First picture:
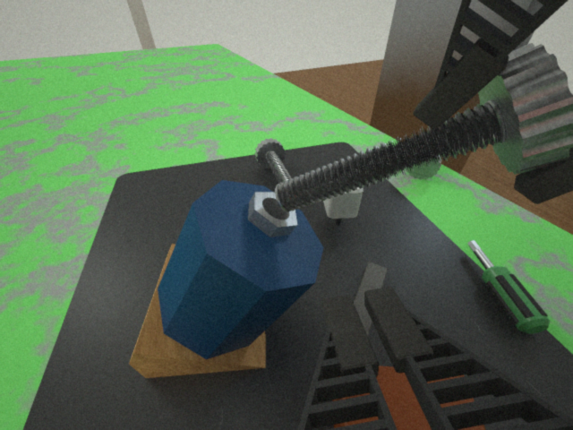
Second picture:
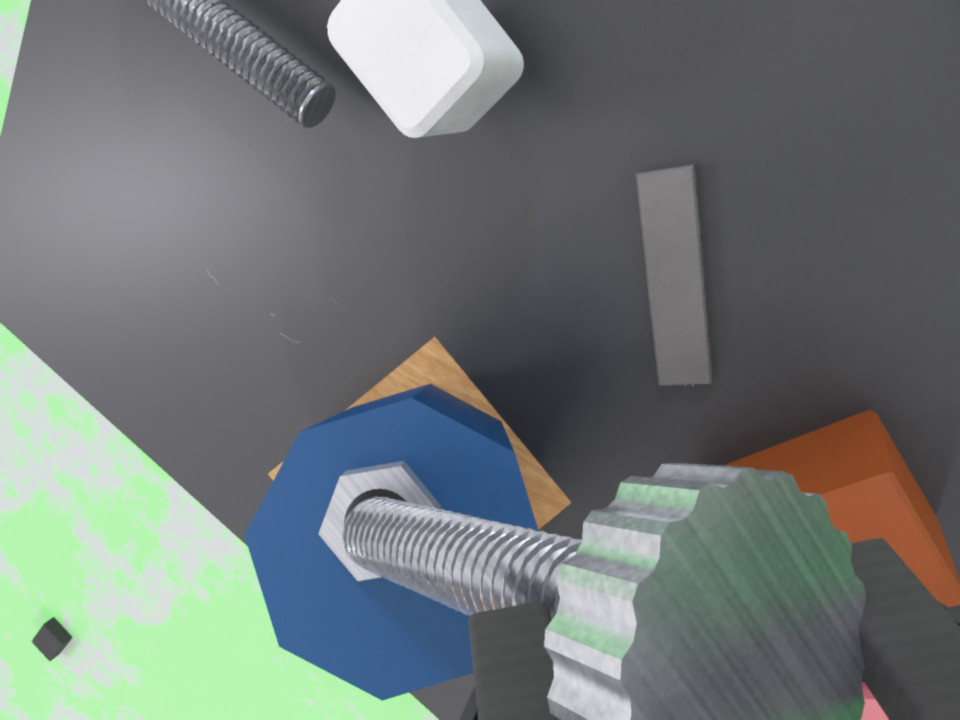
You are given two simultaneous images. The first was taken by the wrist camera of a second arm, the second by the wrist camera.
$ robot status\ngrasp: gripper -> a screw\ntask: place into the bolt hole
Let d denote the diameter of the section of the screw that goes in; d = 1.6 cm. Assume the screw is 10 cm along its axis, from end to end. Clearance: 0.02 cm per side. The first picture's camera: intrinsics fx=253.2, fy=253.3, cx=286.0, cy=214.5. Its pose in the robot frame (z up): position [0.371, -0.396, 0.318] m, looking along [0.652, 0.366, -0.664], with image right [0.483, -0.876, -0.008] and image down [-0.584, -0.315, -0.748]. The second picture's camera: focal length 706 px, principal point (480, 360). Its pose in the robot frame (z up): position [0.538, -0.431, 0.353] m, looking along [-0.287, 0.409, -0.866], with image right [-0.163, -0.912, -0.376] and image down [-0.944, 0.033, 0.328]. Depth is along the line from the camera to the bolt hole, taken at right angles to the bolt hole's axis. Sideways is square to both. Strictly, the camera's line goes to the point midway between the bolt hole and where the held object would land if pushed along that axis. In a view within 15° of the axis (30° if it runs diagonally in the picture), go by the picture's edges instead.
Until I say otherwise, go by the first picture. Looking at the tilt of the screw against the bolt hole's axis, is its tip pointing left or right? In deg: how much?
31.0° left
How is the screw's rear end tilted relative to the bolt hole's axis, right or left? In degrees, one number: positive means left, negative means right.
-31.0
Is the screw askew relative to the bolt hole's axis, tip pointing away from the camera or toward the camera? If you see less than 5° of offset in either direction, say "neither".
neither
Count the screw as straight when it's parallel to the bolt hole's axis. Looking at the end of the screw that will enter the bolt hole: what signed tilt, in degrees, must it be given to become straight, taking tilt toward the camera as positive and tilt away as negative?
3.6°
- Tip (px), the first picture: (283, 198)
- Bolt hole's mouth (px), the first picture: (276, 208)
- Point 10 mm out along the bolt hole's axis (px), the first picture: (285, 194)
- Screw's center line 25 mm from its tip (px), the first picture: (327, 182)
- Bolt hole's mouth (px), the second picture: (379, 523)
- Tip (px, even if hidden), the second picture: (374, 532)
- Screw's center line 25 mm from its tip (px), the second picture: (425, 549)
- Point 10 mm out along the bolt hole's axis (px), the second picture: (373, 534)
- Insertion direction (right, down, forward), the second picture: [-0.01, -0.01, 1.00]
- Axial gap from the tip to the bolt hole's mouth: 8 mm
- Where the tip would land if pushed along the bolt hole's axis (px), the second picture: (379, 523)
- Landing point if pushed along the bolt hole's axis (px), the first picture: (276, 208)
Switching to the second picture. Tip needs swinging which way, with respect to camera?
Toward the camera.
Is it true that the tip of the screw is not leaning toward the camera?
Yes
